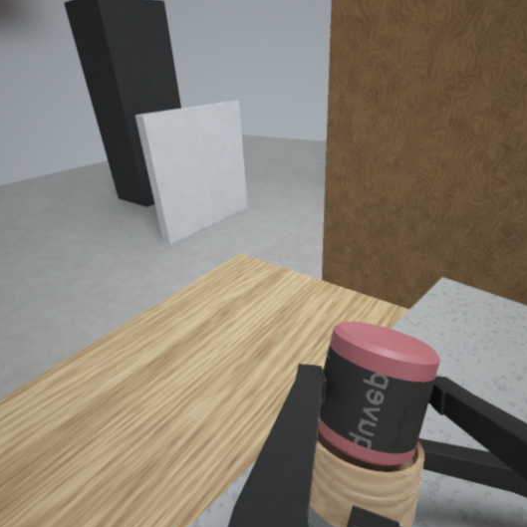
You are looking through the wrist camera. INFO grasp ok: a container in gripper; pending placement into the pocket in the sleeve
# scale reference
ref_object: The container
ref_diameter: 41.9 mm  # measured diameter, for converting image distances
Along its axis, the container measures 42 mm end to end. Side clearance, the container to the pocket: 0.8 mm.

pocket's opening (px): [363, 435]
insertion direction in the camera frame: [-0.11, 0.99, 0.10]
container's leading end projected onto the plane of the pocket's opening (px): [359, 438]
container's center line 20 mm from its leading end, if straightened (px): [367, 387]

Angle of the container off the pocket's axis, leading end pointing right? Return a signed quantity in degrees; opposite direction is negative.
-5.6

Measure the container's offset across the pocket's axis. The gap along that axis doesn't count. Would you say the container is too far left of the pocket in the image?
Yes

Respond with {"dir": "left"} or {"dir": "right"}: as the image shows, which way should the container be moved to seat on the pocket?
{"dir": "right"}
